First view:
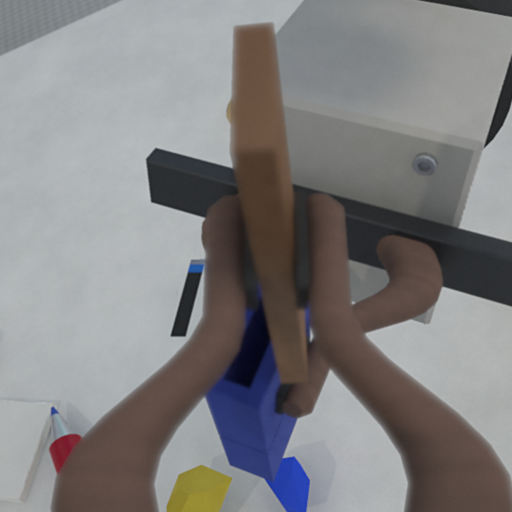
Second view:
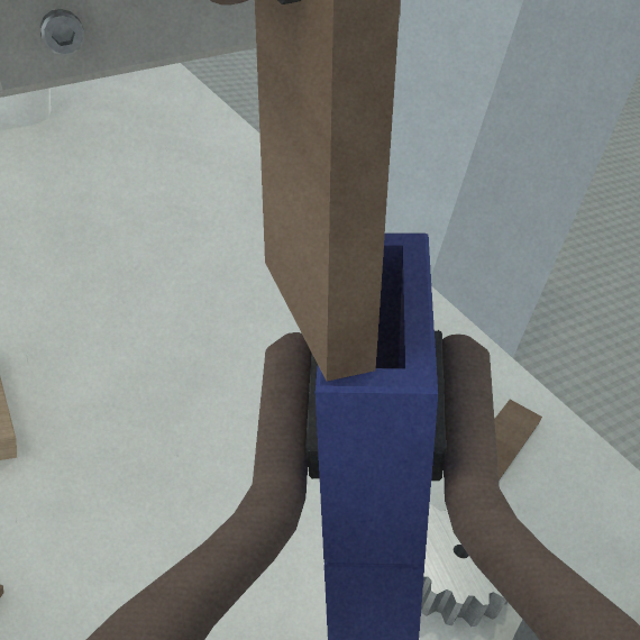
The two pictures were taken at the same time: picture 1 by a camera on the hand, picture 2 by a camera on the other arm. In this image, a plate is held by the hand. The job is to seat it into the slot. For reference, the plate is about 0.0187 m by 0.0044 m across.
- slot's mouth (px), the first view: (257, 335)
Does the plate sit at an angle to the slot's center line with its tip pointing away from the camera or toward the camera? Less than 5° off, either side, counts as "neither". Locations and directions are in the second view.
neither
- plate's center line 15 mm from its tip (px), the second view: (317, 165)
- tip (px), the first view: (292, 333)
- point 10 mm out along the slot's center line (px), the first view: (253, 308)
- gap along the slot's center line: 0.3 mm
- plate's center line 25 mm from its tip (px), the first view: (280, 254)
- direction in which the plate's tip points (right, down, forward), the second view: [-0.03, 0.73, 0.68]
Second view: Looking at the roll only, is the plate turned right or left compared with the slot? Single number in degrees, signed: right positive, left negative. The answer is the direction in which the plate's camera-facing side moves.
22
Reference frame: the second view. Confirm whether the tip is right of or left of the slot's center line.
left
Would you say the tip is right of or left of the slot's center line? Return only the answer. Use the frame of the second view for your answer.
left
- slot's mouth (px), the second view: (377, 301)
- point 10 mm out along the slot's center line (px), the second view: (379, 208)
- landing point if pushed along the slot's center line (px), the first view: (292, 333)
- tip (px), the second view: (316, 314)
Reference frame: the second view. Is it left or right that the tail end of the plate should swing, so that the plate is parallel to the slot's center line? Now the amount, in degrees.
2° left
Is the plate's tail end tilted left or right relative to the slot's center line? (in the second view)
right
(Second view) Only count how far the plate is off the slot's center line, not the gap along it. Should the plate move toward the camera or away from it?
away
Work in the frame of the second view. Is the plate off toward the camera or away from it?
toward
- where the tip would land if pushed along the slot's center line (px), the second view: (316, 316)
